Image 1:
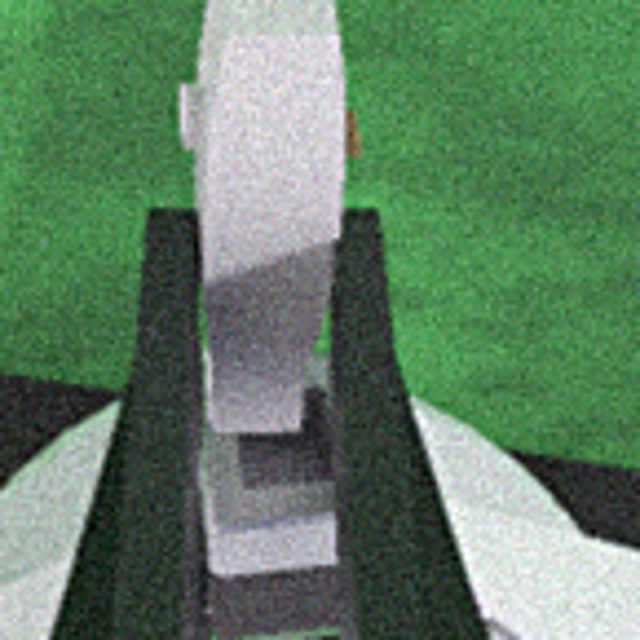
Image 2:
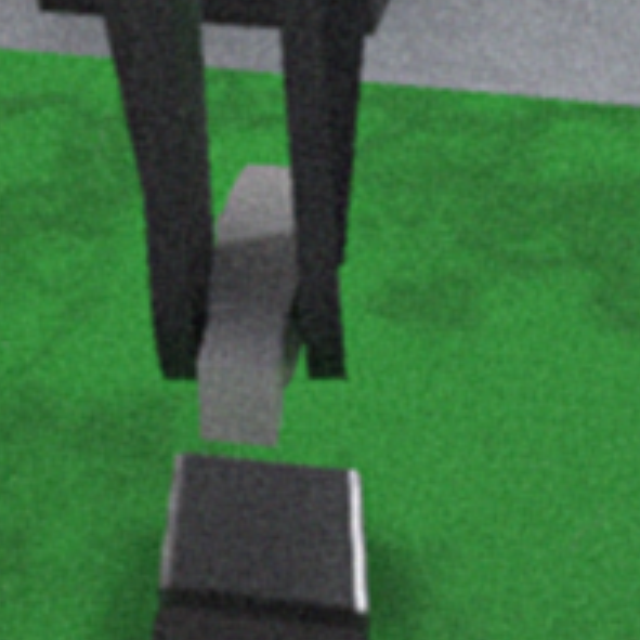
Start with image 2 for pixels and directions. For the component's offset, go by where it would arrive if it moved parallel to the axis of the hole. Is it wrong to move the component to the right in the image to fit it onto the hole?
No

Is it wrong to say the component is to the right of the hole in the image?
Yes

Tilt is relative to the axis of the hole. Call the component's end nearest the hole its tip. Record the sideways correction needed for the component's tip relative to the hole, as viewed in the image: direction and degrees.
Right, 4°

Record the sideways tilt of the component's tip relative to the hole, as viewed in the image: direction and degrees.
Left, 4°

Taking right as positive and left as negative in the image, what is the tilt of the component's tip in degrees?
-4°

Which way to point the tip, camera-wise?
Away from the camera.
